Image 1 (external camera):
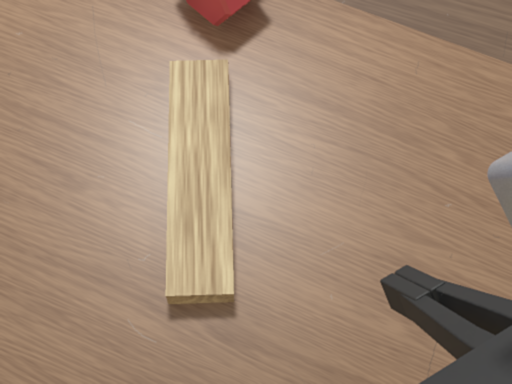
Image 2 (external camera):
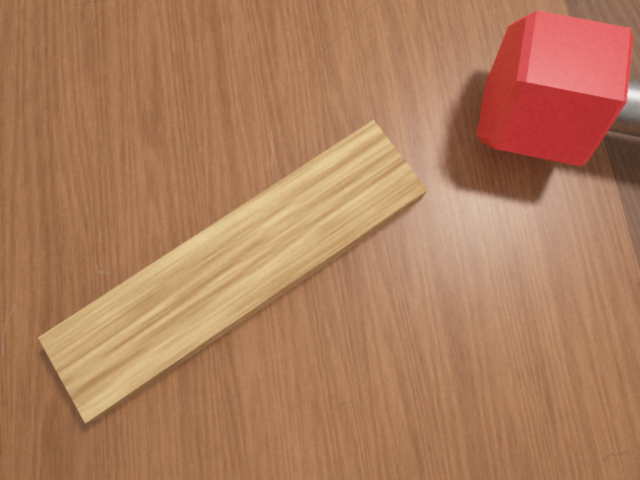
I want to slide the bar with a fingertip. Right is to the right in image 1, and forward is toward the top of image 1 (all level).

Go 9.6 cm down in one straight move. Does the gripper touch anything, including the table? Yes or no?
No
